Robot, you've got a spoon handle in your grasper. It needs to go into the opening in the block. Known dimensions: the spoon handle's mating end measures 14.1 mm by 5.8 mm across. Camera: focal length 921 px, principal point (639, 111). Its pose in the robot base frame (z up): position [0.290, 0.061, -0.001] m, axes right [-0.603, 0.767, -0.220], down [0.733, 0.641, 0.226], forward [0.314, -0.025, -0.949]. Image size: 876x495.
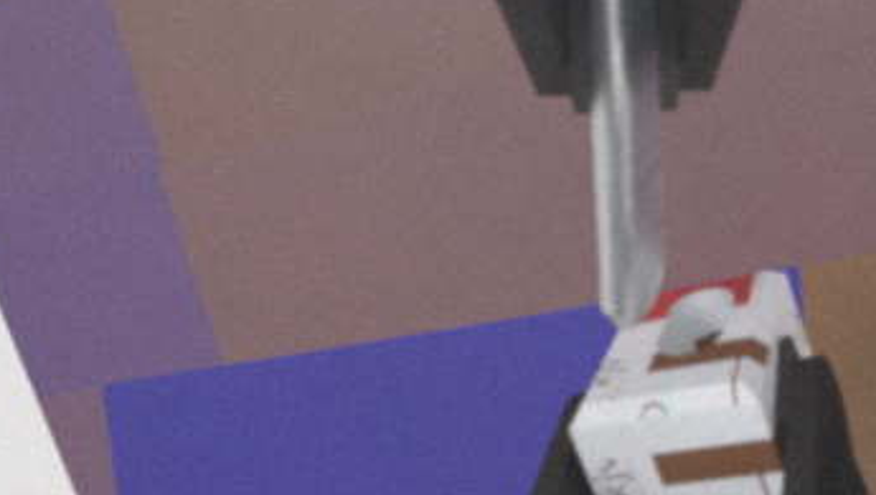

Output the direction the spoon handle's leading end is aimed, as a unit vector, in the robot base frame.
[0.78, 0.61, -0.15]
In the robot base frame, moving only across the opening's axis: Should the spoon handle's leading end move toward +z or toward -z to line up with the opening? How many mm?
-z, 10.0 mm
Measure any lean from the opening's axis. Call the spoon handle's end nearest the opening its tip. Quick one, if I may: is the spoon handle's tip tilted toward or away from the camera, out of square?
Away
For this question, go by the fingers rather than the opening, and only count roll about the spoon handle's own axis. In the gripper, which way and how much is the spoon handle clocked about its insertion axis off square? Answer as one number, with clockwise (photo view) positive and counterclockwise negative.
24°
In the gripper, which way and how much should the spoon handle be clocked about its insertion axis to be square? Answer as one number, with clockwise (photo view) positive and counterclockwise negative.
-24°
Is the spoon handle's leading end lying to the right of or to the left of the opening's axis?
left
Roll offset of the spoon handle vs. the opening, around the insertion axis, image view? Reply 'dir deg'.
cw 9
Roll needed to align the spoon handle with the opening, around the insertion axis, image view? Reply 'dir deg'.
ccw 9
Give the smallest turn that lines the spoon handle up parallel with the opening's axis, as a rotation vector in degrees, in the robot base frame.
[5, -1, 18]
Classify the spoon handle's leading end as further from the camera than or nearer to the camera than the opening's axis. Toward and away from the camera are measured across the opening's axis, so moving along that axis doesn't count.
nearer
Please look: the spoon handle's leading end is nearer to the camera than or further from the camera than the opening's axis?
nearer
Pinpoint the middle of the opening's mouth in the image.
(695, 320)
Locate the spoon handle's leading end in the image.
(634, 313)
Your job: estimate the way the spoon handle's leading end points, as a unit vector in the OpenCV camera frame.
[0.03, 0.93, 0.37]
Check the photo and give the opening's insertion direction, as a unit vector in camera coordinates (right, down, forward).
[0.32, 0.92, 0.23]
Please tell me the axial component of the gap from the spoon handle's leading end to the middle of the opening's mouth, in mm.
8.2 mm
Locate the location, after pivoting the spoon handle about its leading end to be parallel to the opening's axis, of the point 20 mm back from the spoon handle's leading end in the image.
(587, 187)
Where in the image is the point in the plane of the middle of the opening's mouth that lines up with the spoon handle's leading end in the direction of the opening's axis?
(652, 362)
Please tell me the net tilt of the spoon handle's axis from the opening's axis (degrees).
19 degrees
